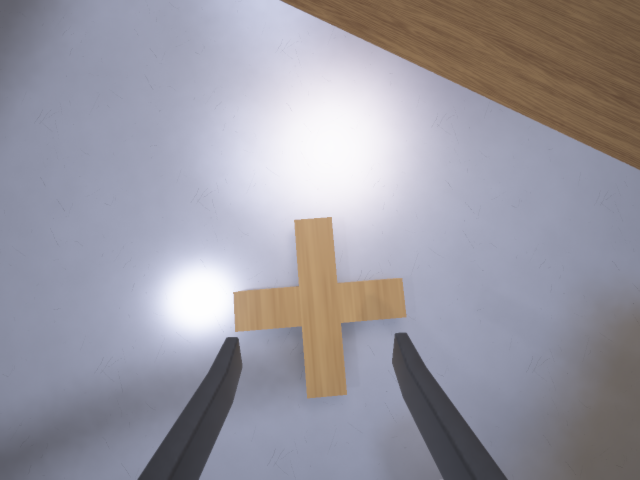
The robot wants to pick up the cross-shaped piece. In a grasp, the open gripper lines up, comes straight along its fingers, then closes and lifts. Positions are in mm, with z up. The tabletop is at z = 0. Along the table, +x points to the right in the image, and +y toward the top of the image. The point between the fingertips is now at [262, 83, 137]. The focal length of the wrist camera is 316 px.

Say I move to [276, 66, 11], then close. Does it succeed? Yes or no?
Yes

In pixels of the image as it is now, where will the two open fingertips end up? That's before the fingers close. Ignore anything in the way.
[294, 336] and [372, 334]

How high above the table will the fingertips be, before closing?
11 mm

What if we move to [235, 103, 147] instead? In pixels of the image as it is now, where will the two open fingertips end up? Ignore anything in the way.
[162, 304] and [325, 300]

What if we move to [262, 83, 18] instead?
[276, 315] and [355, 313]

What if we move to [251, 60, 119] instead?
[222, 397] and [358, 393]

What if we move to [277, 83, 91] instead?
[287, 332] and [398, 329]
